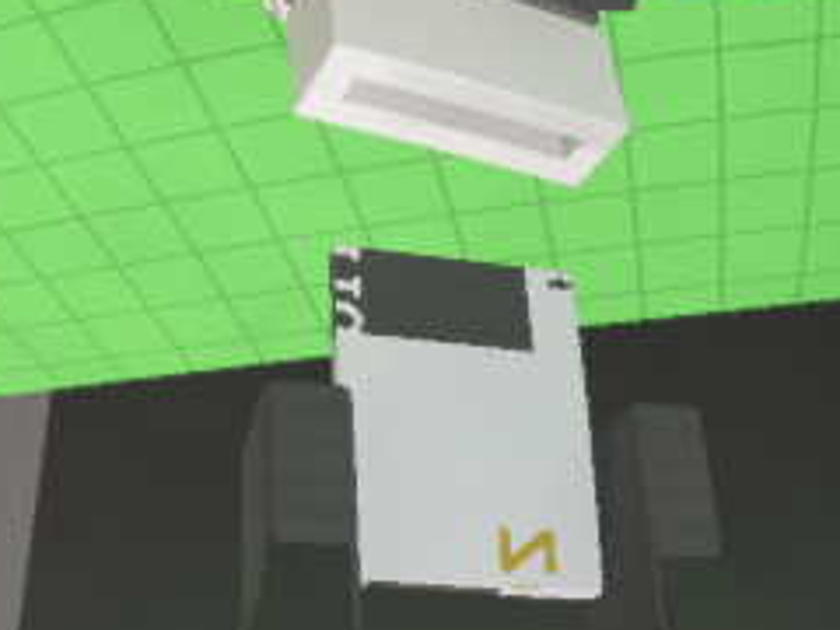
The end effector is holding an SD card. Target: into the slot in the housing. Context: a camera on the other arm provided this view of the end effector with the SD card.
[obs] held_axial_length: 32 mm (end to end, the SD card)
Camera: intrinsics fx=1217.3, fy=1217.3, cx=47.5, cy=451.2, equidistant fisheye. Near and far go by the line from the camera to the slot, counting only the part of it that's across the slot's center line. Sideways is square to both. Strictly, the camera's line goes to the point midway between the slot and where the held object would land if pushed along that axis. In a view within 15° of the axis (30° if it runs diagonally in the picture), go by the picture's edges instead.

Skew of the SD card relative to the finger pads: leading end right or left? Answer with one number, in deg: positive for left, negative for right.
-1
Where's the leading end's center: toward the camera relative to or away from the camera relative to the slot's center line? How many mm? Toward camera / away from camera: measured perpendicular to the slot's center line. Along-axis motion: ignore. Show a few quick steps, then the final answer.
Leading end at (452, 262), slot at (467, 122)
Gap along the axis ≈ 12.1 mm
Pushed straight in, it lands at (439, 162)
Its miss has a component of 36.4 px away from the camera
Scale that way ≈ 6.3 px/mm
Offset = 36.4 / 6.3 = 5.8 mm
So: away, 5.8 mm
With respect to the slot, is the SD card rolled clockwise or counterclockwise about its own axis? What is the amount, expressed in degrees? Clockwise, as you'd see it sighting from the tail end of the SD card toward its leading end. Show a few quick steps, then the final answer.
Across its leading end, its midline runs from (330, 248) to (565, 277)
Matched to the slot, that would run from (338, 236) to (555, 287)
So it's rolled about 10° counterclockwise
So: counterclockwise, 10°
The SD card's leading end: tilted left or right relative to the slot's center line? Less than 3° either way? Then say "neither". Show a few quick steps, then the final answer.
Leading end at (452, 262)
30 mm back along its center line: (471, 566)
If it were straight, that would be at (479, 562)
The difference has a component of 8.6 px left
At about 11.59 px/mm, that's 8.6 / 11.59 = 0.7 mm
Its tail end leans asin(0.7 / 30) = 1° that way, so its leading end points right
So: neither
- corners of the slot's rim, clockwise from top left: (355, 79), (584, 143), (566, 162), (341, 102)
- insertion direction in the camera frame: [0.07, -0.91, 0.41]
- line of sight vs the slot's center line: 51°
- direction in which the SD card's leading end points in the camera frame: [0.08, -0.92, 0.38]
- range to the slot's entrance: 12.0 cm
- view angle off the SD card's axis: 59°
